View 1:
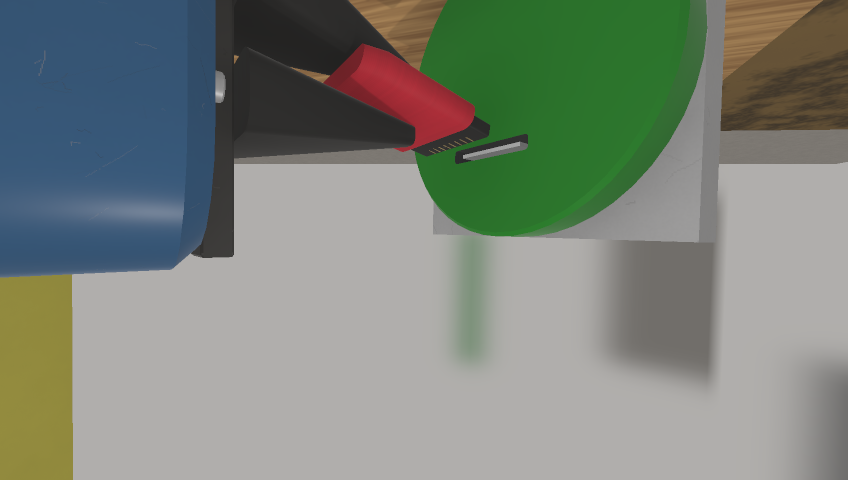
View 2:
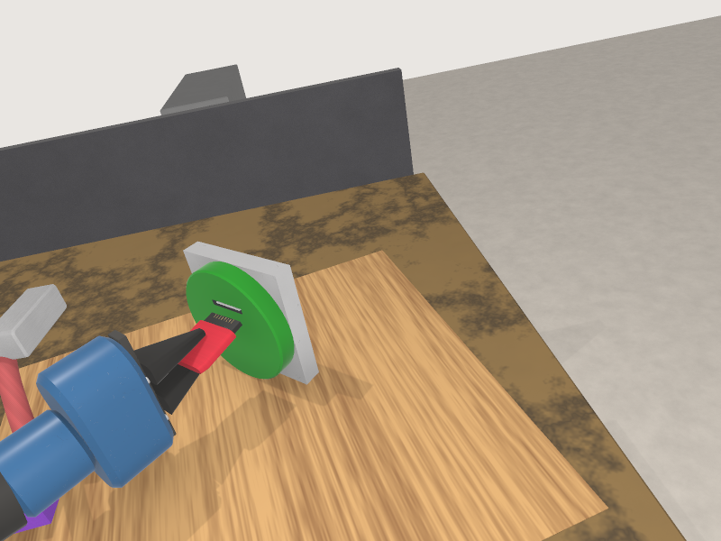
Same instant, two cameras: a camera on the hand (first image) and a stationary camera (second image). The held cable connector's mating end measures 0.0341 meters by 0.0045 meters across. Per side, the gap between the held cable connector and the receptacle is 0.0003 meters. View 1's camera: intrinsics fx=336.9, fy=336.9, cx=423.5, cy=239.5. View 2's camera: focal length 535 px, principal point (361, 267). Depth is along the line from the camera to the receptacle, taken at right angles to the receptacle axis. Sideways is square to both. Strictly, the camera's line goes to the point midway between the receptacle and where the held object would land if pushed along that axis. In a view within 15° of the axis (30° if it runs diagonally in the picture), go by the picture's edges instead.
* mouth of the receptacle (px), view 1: (487, 150)
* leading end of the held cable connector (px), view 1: (455, 142)
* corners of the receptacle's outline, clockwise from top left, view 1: (455, 151), (528, 133), (527, 149), (455, 164)
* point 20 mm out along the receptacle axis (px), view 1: (446, 140)
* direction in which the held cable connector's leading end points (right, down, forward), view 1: [0.78, 0.20, 0.59]
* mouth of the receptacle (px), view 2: (227, 306)
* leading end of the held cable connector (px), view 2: (226, 318)
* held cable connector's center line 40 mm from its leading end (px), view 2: (191, 357)
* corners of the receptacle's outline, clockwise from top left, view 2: (211, 299), (240, 309), (242, 314), (213, 304)
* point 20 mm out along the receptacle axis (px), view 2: (208, 321)
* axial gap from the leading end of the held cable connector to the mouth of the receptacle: 8.7 mm
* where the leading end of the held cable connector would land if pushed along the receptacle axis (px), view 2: (234, 312)
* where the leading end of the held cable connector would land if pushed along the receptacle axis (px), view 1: (471, 146)

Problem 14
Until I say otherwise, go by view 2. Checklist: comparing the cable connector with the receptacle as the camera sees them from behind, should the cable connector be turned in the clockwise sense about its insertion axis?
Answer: Yes

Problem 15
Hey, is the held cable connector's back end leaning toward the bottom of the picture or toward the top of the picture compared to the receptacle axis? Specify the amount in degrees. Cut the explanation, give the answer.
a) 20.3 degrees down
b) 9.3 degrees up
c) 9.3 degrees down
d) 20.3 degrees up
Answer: c

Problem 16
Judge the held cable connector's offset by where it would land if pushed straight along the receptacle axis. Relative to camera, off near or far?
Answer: Near

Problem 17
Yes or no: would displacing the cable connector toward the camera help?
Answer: No

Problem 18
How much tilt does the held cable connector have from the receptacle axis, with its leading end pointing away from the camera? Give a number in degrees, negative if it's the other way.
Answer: -6.2

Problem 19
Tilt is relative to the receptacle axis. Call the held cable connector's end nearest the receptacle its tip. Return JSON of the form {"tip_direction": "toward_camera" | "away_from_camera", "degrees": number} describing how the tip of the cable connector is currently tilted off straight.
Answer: {"tip_direction": "toward_camera", "degrees": 6.2}
